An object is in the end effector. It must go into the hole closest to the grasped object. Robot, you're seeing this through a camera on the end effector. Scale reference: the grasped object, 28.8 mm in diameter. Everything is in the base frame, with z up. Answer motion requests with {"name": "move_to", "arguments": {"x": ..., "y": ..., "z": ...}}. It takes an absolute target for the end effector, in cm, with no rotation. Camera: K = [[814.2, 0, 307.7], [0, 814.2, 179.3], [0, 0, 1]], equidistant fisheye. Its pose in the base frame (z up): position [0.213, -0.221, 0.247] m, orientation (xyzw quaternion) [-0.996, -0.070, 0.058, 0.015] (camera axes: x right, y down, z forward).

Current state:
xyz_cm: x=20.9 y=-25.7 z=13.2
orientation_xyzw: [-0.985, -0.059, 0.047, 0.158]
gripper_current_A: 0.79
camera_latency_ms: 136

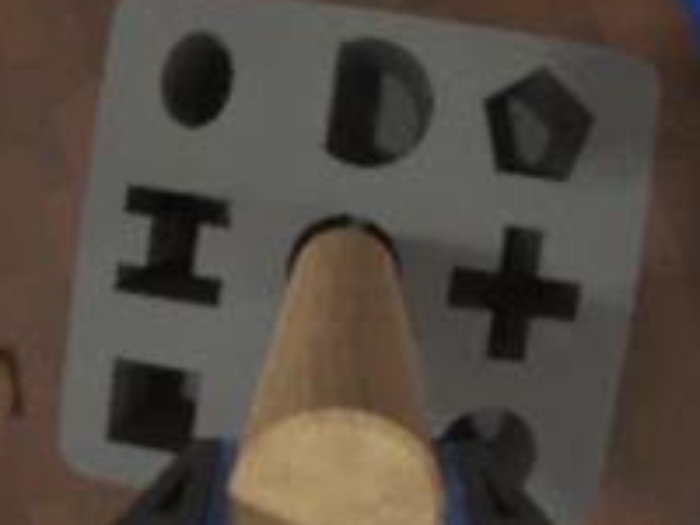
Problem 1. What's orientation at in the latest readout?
[-0.985, -0.059, 0.047, 0.158]
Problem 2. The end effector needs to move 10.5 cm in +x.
{"name": "move_to", "arguments": {"x": 31.4, "y": -25.7, "z": 13.2}}
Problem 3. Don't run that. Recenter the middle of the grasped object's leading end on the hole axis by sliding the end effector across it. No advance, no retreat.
{"name": "move_to", "arguments": {"x": 20.9, "y": -25.5, "z": 13.2}}
